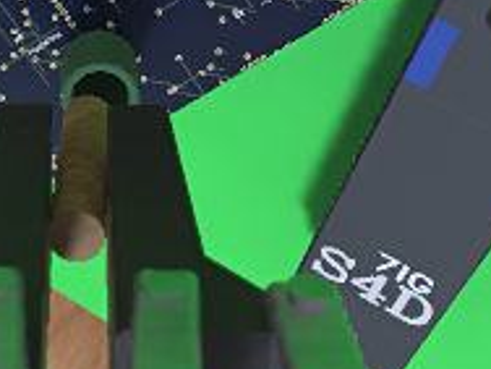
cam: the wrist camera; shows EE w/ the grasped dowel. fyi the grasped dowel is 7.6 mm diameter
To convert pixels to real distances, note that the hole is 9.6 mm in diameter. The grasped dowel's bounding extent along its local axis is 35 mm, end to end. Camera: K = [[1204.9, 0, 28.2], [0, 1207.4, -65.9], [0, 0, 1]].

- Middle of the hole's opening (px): [100, 98]
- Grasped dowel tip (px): [87, 117]
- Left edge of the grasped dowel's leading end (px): [63, 117]
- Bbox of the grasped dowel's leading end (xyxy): [63, 95, 111, 138]
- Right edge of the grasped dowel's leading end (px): [111, 117]
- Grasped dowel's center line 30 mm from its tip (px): [77, 216]
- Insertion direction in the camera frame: [0.05, -0.30, 0.95]
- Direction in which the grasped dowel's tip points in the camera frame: [0.09, -0.30, 0.95]
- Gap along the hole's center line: 7 mm
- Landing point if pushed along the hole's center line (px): [87, 97]
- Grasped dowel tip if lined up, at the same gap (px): [100, 118]
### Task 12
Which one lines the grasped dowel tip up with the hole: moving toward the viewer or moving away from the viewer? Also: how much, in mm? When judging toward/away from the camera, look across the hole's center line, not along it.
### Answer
0 mm
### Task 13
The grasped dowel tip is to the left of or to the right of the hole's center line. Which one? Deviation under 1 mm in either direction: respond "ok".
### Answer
Left
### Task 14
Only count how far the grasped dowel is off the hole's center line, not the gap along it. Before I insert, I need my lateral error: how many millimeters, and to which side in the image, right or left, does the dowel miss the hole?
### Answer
2 mm, left
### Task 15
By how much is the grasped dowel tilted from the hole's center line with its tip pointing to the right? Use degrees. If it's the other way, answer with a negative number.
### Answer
3
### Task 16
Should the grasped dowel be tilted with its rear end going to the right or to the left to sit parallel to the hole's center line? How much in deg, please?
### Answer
Right, 3 degrees
